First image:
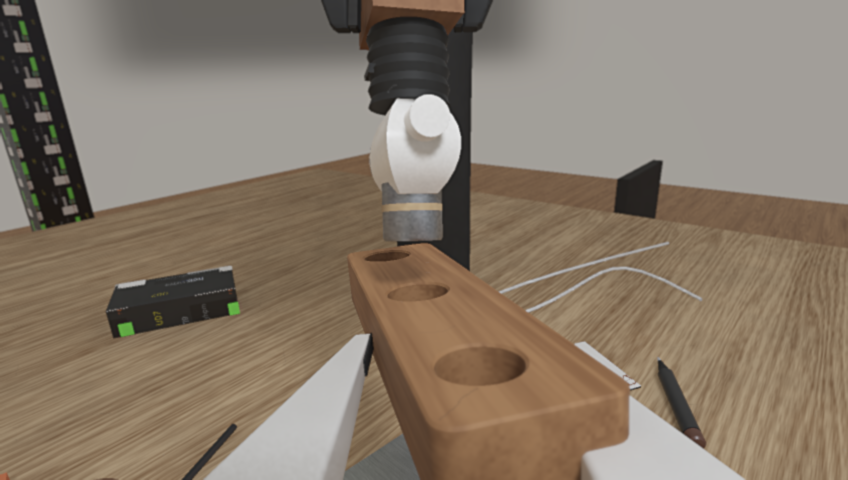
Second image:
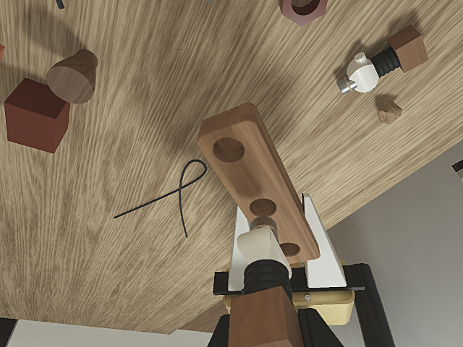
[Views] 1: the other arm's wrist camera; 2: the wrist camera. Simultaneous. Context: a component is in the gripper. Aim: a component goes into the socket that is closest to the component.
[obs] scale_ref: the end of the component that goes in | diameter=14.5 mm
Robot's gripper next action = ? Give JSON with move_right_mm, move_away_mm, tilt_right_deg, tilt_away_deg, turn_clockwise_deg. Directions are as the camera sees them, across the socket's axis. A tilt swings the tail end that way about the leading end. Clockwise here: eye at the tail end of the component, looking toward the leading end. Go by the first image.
{"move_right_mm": 0.0, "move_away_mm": -0.1, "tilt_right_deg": -3, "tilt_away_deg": -10, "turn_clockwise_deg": 0}
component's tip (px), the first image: (413, 240)
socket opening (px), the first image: (417, 290)
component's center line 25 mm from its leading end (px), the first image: (410, 137)
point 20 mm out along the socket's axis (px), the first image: (410, 211)
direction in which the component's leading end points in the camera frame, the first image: [0.03, 1.00, 0.04]
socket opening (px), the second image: (262, 208)
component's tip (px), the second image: (263, 226)
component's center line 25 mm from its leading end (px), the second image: (265, 262)
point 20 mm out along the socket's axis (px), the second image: (263, 237)
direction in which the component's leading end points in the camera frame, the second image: [0.05, -0.51, 0.86]
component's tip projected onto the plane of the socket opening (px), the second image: (262, 208)
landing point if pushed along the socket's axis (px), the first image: (417, 290)
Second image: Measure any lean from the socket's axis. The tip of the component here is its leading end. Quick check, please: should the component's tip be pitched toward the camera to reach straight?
Yes
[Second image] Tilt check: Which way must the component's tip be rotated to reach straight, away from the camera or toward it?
The tip must be rotated 10.8° toward the camera.
